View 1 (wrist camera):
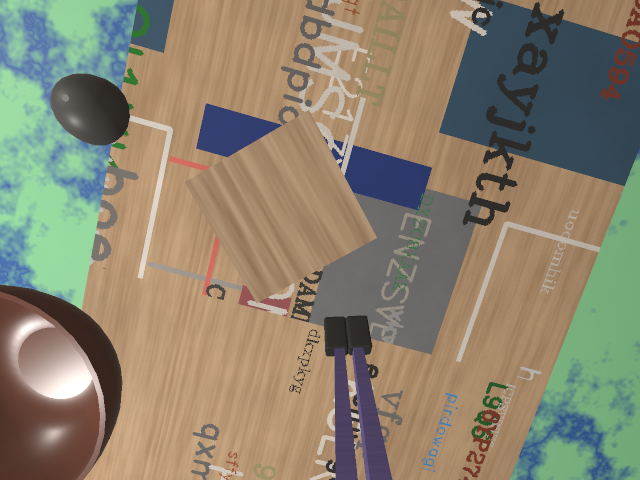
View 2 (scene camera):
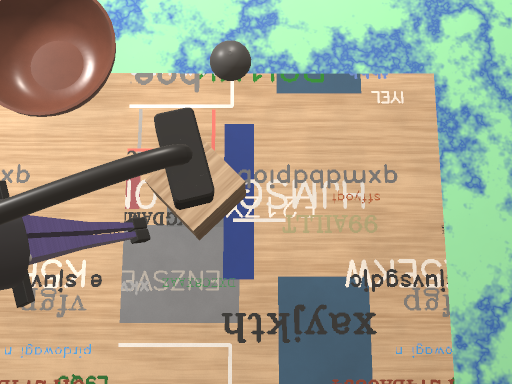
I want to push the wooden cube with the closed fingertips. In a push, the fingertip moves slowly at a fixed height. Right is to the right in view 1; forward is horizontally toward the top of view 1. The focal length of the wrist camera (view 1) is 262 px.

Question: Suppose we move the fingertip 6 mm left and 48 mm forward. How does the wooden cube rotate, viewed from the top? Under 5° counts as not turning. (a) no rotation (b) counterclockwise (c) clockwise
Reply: b
